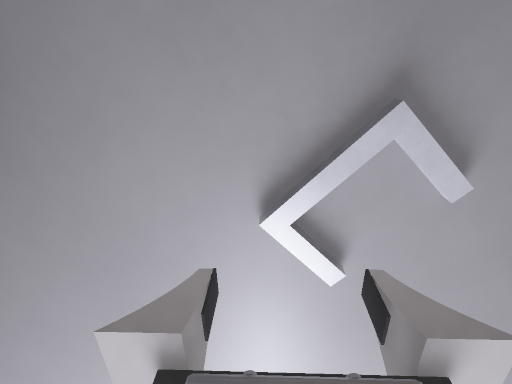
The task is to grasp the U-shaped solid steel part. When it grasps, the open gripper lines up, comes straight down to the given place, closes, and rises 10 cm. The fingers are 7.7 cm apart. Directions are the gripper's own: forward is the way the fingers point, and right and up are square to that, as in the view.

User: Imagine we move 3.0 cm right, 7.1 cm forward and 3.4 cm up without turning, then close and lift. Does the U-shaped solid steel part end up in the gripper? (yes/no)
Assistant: yes

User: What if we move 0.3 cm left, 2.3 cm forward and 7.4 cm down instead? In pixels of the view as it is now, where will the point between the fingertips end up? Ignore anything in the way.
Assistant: (280, 339)

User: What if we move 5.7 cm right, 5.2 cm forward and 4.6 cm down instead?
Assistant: (358, 280)
